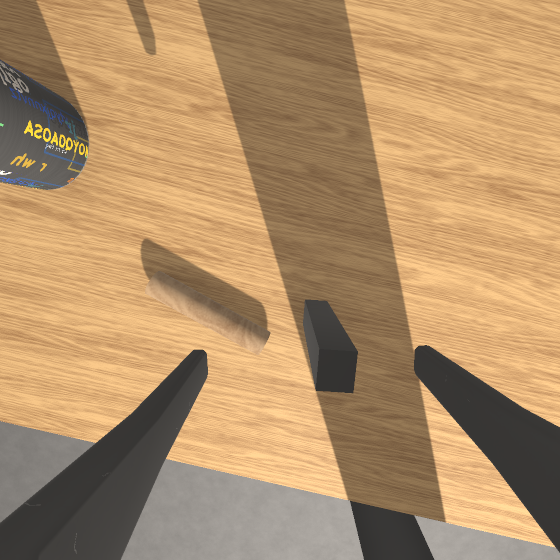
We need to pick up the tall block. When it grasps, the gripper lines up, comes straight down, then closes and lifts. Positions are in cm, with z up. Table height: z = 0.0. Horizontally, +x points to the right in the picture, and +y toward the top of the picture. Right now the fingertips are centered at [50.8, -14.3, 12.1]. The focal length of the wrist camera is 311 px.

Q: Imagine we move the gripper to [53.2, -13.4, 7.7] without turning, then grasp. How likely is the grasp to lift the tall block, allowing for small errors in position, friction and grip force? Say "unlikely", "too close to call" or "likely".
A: too close to call

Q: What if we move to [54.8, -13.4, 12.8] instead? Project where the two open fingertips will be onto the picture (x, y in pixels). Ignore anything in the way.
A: [294, 351] and [515, 347]

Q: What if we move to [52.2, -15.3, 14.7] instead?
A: [228, 416] and [479, 413]

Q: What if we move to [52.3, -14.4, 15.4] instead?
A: [227, 407] and [496, 403]

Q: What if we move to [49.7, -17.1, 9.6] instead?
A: [201, 393] and [372, 390]

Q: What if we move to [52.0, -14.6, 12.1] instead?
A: [234, 370] and [441, 367]

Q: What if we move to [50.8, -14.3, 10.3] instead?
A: [216, 349] and [399, 345]

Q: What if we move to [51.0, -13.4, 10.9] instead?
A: [218, 338] and [411, 334]

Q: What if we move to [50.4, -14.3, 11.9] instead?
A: [200, 361] and [404, 357]
